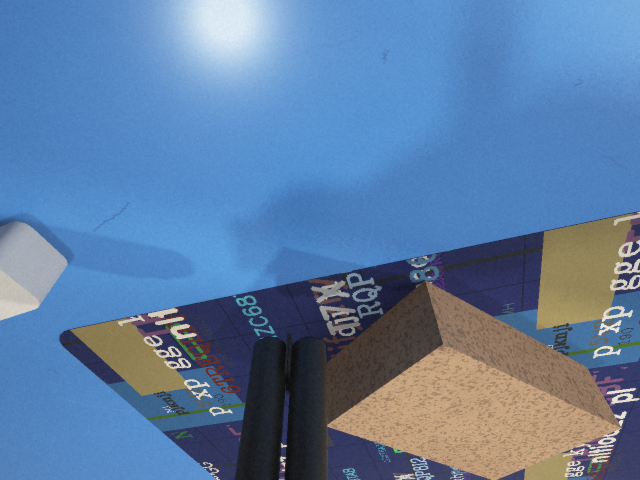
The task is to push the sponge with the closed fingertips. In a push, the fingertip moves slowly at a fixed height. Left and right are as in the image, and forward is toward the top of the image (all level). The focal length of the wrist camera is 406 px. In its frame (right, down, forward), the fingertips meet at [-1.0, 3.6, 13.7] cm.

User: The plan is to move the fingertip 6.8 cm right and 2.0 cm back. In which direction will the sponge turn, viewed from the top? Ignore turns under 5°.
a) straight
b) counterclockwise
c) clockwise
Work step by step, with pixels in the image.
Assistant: The push goes from [290, 345] to [477, 378].
In the image, it goes mostly right.
The center of mass is at [464, 394]. Projected to the push's height, it's at [471, 417].
The push's line passes above the center of mass.
Pushing right, above the center of mass, turns it clockwise.
Answer: c

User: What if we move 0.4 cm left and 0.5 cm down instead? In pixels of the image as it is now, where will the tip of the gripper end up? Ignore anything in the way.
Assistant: [280, 334]

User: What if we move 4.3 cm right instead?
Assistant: [417, 345]
